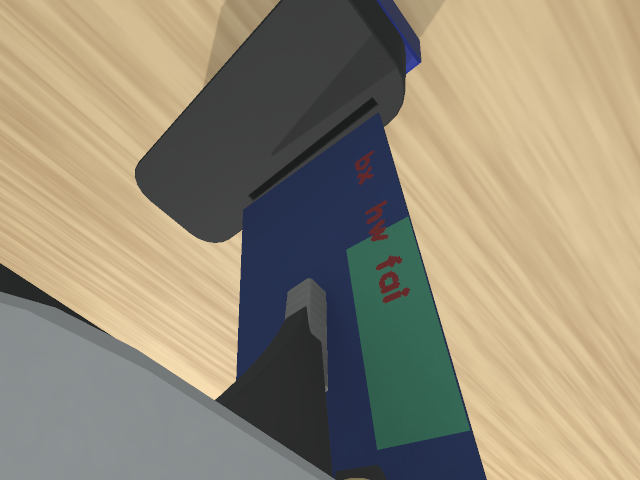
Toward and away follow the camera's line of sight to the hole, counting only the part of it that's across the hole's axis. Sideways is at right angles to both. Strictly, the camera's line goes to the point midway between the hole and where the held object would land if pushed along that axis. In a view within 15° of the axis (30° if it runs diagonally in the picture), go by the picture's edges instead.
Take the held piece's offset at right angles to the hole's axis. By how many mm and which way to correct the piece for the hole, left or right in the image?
1.0 mm left

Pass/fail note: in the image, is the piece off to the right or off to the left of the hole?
Off to the right

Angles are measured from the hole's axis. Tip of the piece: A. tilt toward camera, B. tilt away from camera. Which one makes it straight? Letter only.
B

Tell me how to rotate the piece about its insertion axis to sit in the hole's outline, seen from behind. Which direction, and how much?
Counterclockwise, 3 degrees

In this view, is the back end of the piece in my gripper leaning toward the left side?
No

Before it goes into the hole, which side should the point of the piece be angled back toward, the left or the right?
It should be angled back toward the right.

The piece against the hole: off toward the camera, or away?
toward the camera

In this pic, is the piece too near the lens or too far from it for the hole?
Too near
